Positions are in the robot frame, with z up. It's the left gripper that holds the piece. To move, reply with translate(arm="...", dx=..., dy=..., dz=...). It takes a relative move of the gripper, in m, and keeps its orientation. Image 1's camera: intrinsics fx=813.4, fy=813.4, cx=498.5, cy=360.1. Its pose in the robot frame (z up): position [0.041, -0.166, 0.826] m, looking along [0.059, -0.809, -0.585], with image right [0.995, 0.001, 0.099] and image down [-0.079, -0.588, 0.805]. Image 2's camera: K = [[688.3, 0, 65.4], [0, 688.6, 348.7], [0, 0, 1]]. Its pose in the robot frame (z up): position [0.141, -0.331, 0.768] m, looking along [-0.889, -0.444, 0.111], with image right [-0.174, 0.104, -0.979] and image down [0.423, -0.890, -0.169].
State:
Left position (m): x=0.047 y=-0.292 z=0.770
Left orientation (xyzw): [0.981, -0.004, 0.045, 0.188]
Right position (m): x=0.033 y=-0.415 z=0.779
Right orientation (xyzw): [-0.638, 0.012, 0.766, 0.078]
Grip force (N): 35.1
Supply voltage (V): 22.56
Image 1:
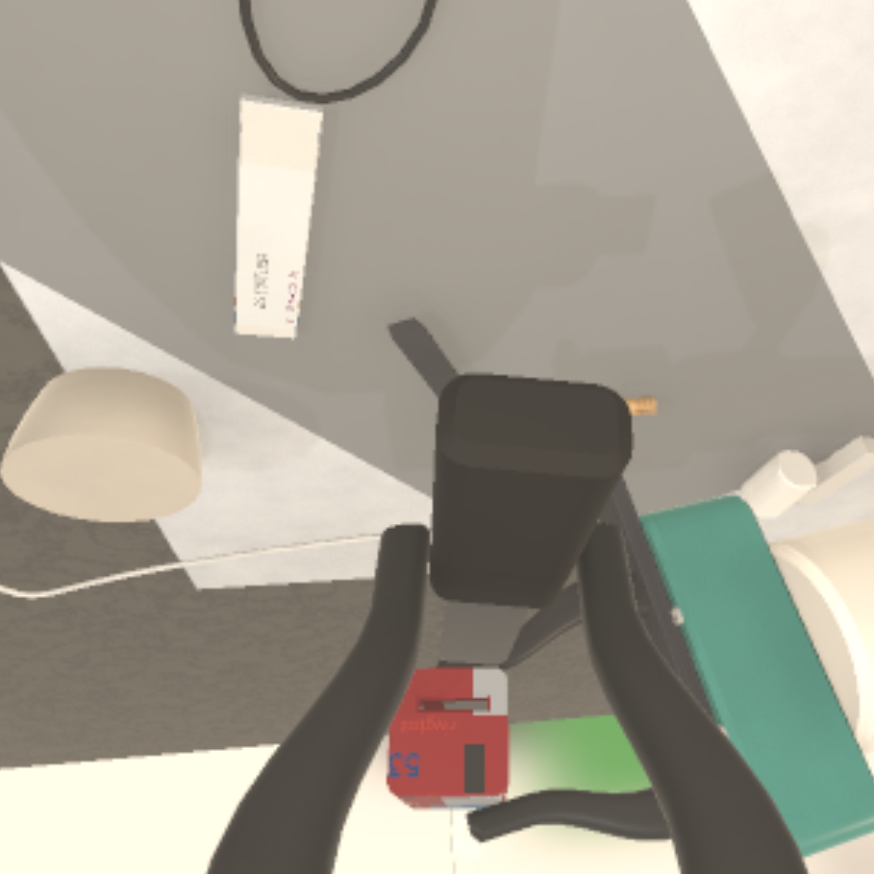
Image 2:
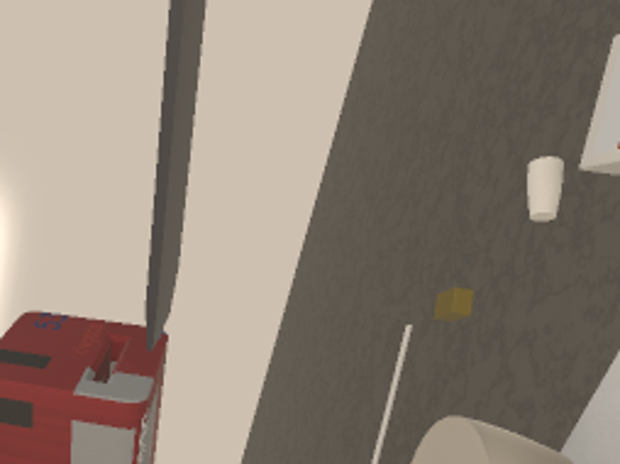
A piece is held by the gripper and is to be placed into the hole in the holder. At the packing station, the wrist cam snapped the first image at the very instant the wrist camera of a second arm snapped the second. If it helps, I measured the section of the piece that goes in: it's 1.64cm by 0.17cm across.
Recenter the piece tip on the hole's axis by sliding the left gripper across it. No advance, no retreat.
translate(arm="left", dx=-0.006, dy=-0.001, dz=0.008)
